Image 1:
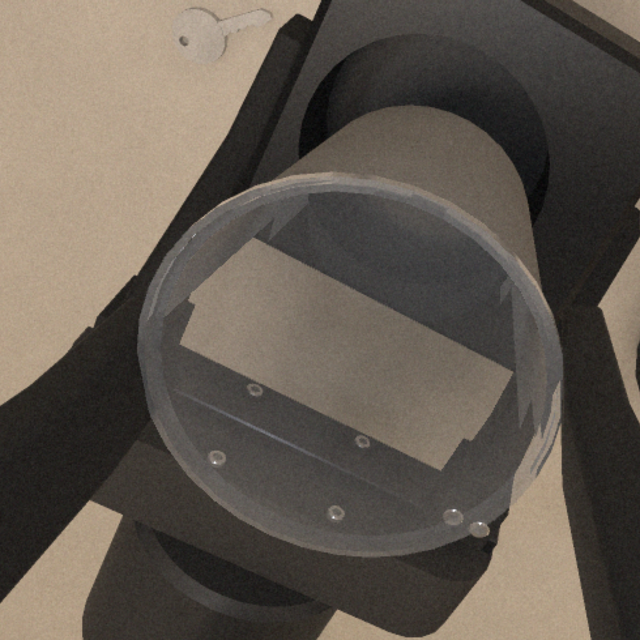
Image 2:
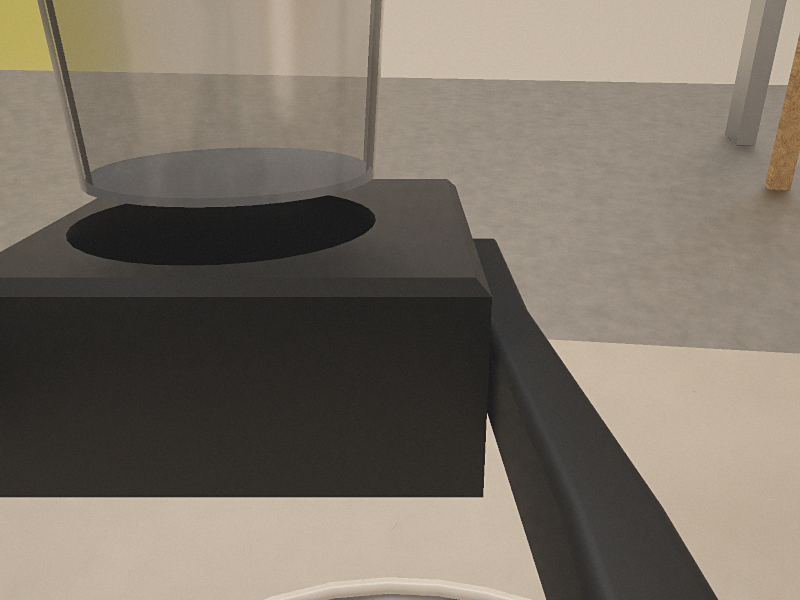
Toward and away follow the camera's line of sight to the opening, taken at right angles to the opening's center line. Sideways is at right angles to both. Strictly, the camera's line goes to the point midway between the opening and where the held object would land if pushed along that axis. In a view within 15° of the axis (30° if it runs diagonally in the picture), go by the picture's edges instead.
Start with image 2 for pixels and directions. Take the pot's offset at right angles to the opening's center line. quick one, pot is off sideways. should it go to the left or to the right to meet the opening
to the left
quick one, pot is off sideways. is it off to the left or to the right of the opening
to the right
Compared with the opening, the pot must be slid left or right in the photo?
Left
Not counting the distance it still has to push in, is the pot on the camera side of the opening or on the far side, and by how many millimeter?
On the camera side, 8.4 mm.
